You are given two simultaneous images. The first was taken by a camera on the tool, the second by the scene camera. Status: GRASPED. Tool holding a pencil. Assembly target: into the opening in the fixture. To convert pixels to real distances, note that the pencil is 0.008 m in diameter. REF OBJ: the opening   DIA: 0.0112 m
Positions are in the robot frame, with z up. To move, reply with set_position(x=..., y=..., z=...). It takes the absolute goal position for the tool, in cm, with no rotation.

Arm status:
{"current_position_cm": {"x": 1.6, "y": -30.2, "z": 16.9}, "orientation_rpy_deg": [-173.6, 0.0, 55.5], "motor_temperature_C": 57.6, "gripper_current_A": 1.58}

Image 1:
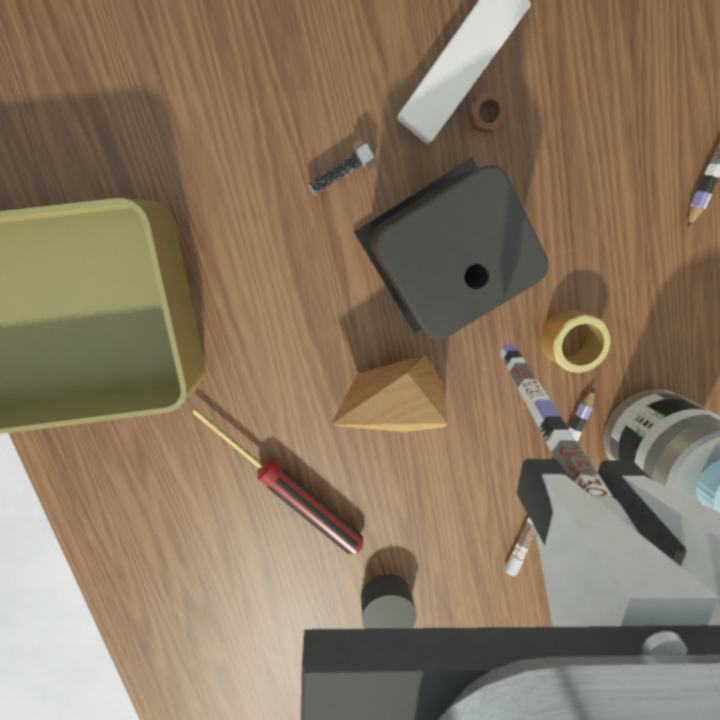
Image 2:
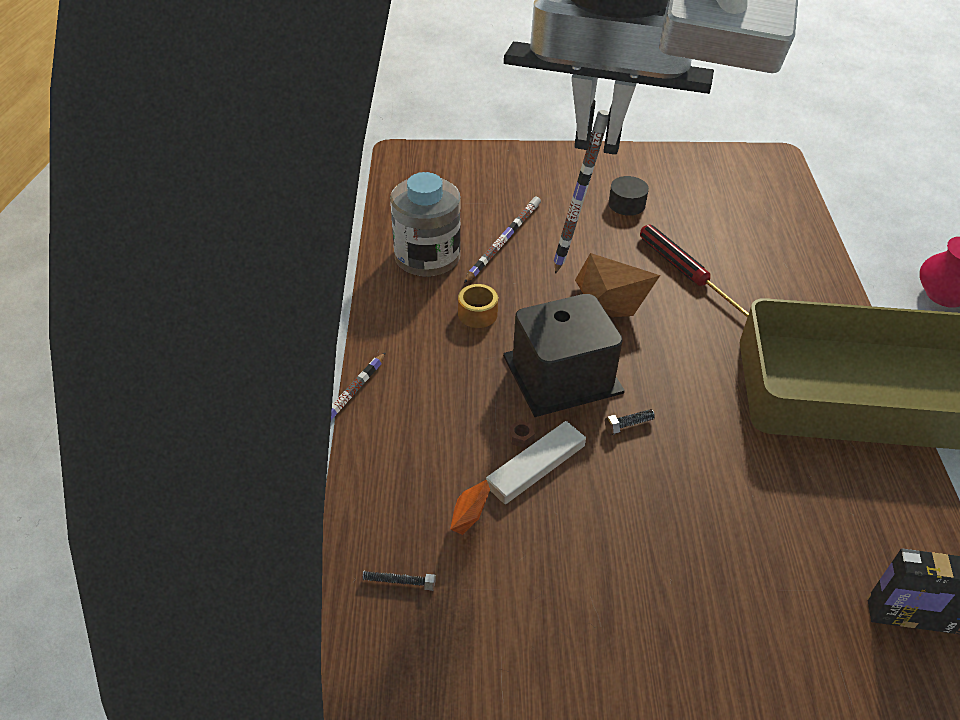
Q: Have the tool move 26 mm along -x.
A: set_position(x=-1.0, y=-30.2, z=16.9)
